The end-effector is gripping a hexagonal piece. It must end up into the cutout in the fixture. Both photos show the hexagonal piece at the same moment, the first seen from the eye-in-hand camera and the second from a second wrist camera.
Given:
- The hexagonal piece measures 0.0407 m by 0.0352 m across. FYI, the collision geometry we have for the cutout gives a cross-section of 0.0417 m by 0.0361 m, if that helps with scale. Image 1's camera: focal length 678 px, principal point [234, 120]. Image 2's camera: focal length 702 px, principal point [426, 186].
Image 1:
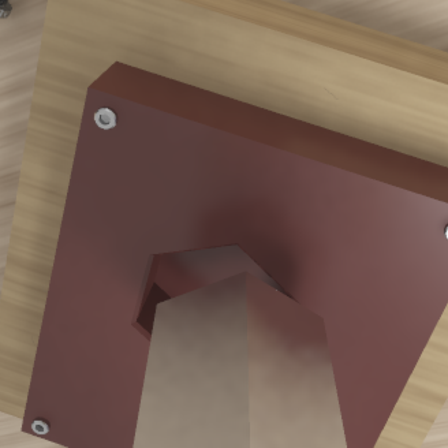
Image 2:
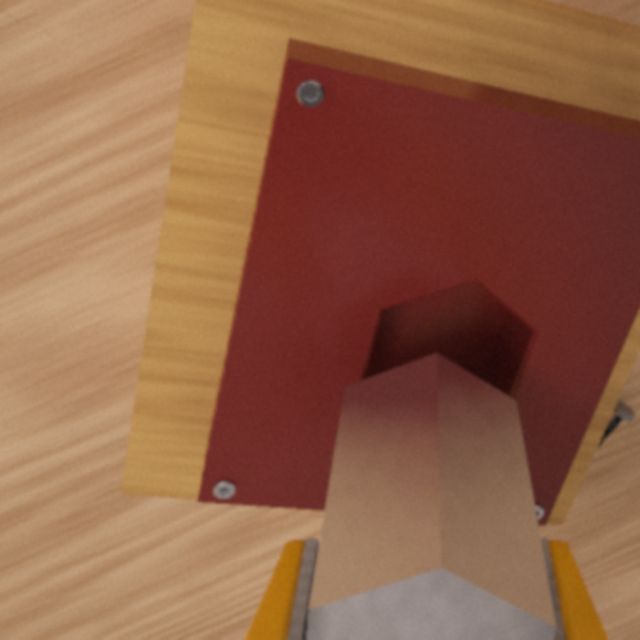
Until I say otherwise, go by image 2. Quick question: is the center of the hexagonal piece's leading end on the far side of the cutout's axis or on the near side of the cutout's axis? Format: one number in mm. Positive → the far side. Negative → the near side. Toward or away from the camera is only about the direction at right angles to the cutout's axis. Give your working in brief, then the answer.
Image 2: leading end at [426, 432], cutout at [449, 360]
Image 1: leading end at [235, 349], cutout at [213, 315]
Let g be the gap along the axis, d the offset away from image 2's camera, and s the offset to the right in image 2
s ≈ -9.0 mm
In image 2 it looks 12.5 mm out along the axis: 0.62 g + 0.78 d + 0.03 s = 12.5
In image 1 it looks 5.3 mm out along the axis: 0.64 g - 0.69 d + 0.34 s = 5.3
Solving: g = 16.5 mm, d = 3.2 mm
=> 3.2
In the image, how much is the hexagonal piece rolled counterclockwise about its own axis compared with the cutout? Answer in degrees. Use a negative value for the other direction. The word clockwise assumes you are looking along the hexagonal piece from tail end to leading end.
9
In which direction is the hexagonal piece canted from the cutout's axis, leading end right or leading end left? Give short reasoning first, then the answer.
Leading end at [426, 432]
30 mm back along its center line: [425, 557]
If it were straight, that would be at [454, 556]
The difference has a component of 27.9 px left
At about 5.88 px/mm, that's 27.9 / 5.88 = 4.7 mm
Its tail end leans asin(4.7 / 30) = 9° that way, so its leading end points right
=> right
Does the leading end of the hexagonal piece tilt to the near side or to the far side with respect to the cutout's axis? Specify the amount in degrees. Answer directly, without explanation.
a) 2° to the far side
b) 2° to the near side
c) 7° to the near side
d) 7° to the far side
a
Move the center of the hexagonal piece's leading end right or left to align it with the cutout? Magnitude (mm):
right, 9.0 mm
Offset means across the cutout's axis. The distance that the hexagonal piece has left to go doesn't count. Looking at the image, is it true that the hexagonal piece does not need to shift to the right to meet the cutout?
No
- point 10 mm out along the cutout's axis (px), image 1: [205, 343]
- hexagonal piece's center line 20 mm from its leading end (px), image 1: [235, 423]
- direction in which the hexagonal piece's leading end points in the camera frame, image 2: [0.00, -0.39, 0.92]
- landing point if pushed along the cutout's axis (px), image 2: [414, 382]
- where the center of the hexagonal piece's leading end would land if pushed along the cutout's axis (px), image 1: [246, 301]
